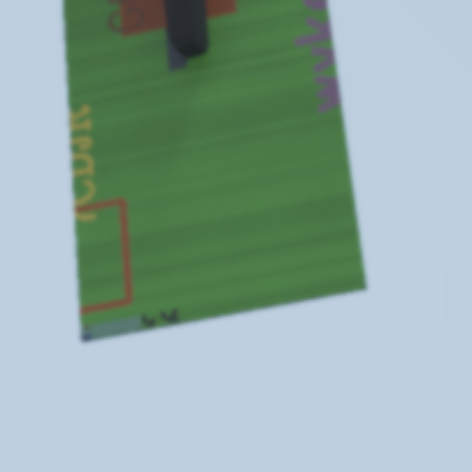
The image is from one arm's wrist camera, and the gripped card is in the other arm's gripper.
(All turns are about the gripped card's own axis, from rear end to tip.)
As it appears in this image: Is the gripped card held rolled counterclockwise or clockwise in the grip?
clockwise
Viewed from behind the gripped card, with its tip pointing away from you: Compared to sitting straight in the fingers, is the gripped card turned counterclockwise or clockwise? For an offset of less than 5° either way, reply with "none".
counterclockwise
